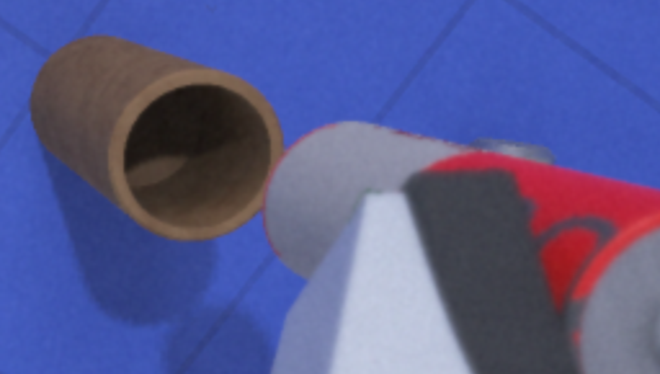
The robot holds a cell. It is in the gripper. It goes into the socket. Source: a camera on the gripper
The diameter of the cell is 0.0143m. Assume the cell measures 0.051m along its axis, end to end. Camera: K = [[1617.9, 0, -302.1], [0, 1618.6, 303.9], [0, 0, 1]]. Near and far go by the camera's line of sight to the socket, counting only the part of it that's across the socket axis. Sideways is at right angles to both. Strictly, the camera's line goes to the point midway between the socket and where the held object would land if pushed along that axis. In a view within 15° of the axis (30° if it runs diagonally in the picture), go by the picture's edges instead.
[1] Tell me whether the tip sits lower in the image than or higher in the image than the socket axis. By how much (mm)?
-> higher, 2.3 mm
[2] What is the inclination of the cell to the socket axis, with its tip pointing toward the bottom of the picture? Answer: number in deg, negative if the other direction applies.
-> +3
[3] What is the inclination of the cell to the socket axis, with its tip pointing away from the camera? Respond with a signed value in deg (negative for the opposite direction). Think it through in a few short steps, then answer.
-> If it were straight, the cell would be seen about 21° from end-on
It's seen about 23° from end-on
Its back end leans 23 - 21 = 2° further from the camera, so its tip points nearer to the camera
Answer: -2
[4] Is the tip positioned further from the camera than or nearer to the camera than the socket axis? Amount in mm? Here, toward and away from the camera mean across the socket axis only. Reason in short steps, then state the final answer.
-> Tip at (342,203), socket at (197,156)
Gap along the axis ≈ 30.6 mm
Pushed straight in, it lands at (242,154)
Its miss has a component of 38.0 px further from the camera
Scale that way ≈ 9.35 px/mm
Offset = 38.0 / 9.35 = 4.1 mm
Answer: further, 4.1 mm
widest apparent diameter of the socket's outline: 151 px
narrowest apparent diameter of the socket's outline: 141 px
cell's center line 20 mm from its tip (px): (449,242)
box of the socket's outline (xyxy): [123, 83, 271, 228]
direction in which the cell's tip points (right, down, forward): [-0.01, -0.20, 0.98]
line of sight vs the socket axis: 17°
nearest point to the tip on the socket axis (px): (287,206)
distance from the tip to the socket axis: 4.7 mm
